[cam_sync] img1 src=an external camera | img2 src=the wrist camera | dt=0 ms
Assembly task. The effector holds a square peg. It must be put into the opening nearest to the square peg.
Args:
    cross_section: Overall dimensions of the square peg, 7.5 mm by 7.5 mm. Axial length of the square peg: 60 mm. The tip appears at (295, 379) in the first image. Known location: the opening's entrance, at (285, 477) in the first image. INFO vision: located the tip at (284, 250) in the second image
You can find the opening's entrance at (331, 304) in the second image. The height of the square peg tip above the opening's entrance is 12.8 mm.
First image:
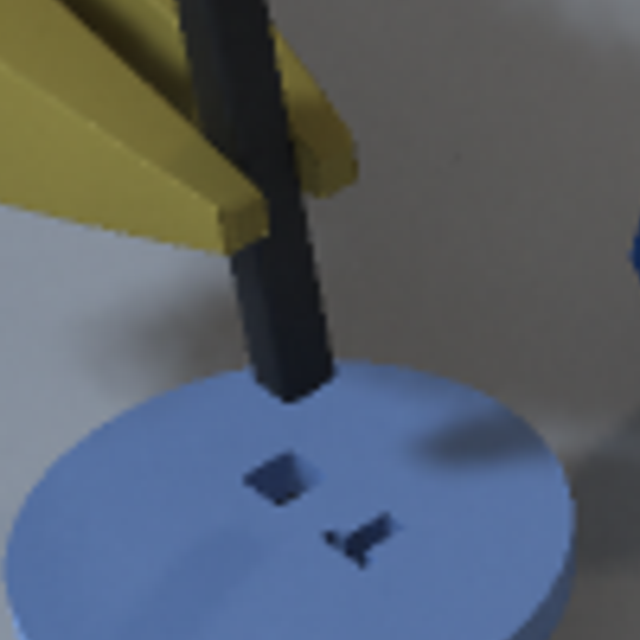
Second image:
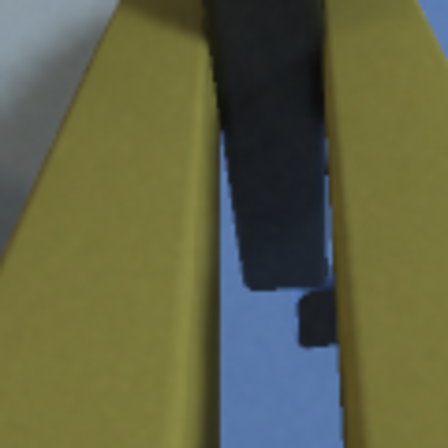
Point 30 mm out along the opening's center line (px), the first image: (252, 266)
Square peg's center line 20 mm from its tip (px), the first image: (268, 244)
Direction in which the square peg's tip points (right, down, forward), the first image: [0.06, 0.73, 0.68]
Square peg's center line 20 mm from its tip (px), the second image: (274, 130)
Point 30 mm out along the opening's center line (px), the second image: (301, 160)
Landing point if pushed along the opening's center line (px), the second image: (299, 304)
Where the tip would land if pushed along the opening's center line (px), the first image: (308, 466)
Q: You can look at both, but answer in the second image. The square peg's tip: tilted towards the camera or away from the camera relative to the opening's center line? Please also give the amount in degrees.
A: 2° towards
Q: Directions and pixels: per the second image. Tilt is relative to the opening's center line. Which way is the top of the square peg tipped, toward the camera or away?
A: away
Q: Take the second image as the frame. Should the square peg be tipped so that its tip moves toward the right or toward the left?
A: Its tip should move toward the right.
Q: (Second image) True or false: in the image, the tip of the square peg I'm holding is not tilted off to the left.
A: False
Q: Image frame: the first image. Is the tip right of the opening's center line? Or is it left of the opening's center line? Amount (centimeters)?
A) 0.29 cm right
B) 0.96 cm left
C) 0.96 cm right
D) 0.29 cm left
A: A
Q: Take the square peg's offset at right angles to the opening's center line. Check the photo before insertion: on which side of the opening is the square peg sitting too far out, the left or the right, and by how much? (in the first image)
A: The right, 2.9 mm
